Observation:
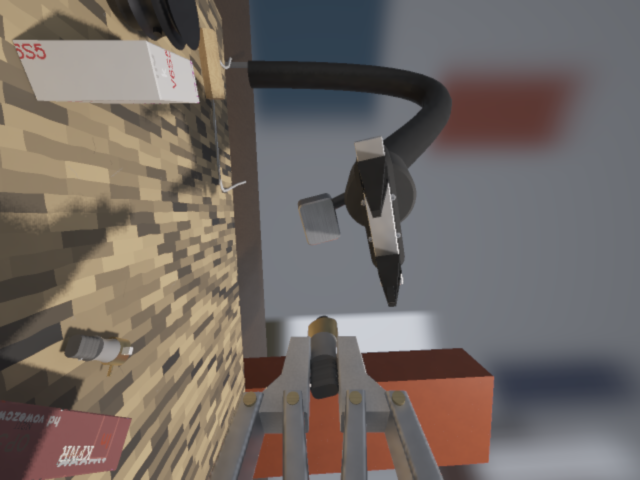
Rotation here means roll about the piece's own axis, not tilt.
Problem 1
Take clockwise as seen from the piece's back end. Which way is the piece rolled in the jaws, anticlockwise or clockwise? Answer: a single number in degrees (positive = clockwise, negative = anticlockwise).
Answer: -16
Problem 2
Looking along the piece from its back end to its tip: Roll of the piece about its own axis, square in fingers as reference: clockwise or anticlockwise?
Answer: anticlockwise
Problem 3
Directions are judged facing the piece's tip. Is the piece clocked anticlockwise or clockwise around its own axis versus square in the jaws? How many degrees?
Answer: clockwise, 16°
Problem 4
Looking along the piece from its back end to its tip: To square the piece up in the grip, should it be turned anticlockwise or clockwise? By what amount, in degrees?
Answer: clockwise, 16°
